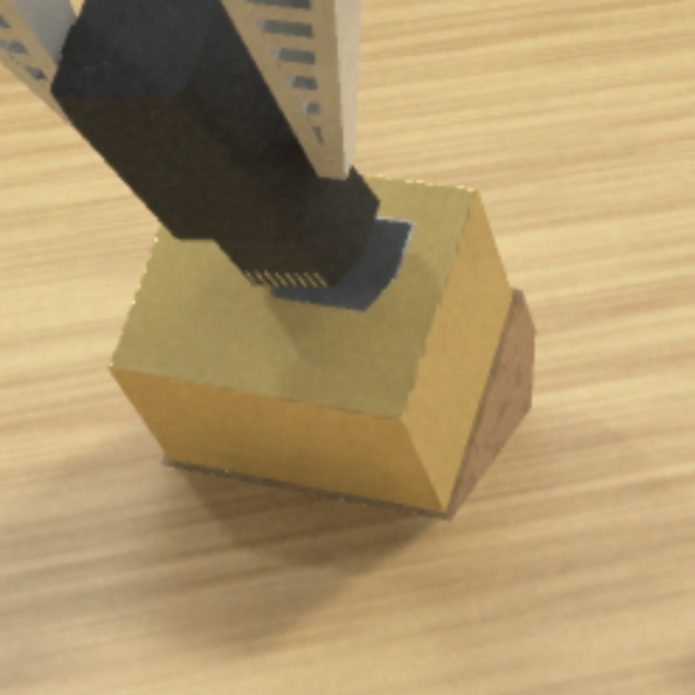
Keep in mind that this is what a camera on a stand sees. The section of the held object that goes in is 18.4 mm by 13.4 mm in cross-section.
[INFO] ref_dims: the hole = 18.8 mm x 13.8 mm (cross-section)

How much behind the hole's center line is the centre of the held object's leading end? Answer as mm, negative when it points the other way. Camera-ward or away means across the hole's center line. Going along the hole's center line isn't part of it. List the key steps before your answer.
Leading end at [308, 244], hole at [332, 258]
Gap along the axis ≈ 3.1 mm
Pushed straight in, it lands at [313, 255]
Its miss has a component of 10.5 px away from the viewer
Scale that way ≈ 6.2 px/mm
Offset = 10.5 / 6.2 = 1.7 mm
Final answer: +1.7
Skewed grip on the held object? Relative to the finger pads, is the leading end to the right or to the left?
right
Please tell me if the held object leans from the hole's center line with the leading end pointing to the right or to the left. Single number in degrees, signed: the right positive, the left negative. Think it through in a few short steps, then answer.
Leading end at [308, 244]
30 mm back along its center line: [204, 118]
If it were straight, that would be at [252, 125]
The difference has a component of 41.2 px to the left
At about 8.04 px/mm, that's 41.2 / 8.04 = 5.1 mm
Its rear end leans asin(5.1 / 30) = 10° that way, so its leading end points to the right
Final answer: +10
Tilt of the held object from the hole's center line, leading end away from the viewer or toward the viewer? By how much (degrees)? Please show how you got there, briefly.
If it were straight, the held object would be seen about 33° from end-on
It's seen about 43° from end-on
Its rear end leans 43 - 33 = 10° away from the viewer, so its leading end points toward the viewer
Final answer: 10 deg toward
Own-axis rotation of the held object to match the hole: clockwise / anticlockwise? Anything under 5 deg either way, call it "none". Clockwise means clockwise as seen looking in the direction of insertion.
none
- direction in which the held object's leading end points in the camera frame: [0.49, 0.42, 0.76]
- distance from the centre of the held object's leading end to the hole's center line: 2.8 mm
